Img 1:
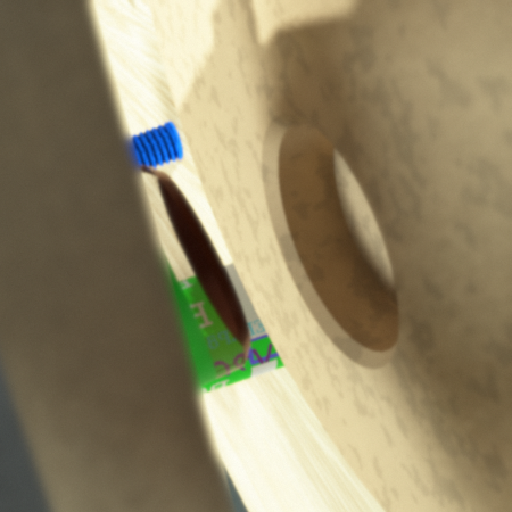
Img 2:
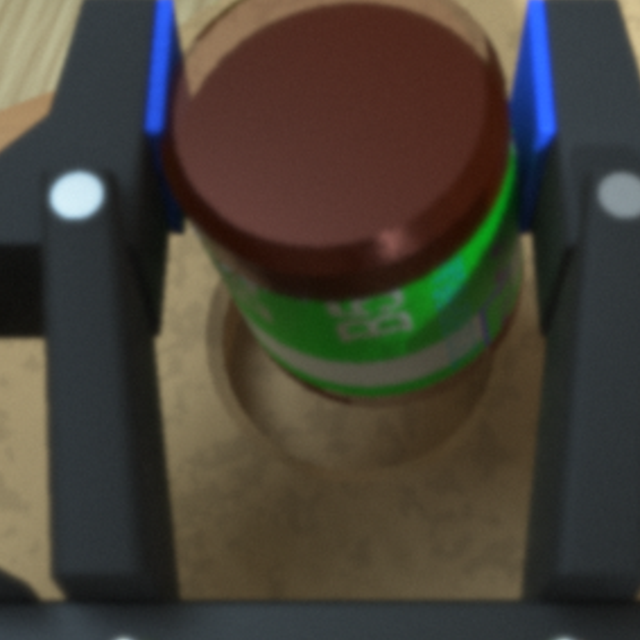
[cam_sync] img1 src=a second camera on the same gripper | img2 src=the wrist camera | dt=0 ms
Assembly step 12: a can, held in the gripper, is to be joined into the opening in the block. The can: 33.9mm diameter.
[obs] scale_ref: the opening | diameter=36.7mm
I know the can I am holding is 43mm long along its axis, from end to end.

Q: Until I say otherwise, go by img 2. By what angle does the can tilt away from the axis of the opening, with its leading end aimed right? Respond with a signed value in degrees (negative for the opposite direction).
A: 7
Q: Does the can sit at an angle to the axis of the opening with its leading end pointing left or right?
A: Right
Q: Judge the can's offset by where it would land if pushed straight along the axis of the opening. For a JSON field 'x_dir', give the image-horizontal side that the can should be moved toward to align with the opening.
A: left
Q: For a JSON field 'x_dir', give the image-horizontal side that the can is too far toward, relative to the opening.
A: right
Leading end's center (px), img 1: [201, 259]
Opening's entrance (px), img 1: [320, 242]
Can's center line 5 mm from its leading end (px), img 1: [171, 273]
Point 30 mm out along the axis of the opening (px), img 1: [134, 307]
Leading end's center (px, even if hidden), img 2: [384, 276]
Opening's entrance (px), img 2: [358, 329]
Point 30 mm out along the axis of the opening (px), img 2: [351, 235]
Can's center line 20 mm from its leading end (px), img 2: [361, 206]
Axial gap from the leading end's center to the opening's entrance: 18 mm
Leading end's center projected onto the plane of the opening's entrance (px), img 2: [386, 329]
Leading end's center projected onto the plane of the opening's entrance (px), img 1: [314, 219]
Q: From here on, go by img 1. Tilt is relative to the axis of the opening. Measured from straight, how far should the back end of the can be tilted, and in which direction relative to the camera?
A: 2°, toward the camera
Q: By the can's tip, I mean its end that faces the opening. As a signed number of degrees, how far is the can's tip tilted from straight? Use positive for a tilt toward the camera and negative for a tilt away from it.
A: +2°
